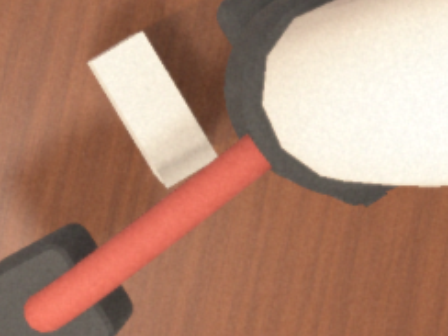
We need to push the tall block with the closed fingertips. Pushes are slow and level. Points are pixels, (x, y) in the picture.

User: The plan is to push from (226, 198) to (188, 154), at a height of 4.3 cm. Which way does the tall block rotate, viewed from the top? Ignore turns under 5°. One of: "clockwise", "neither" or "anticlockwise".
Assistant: neither
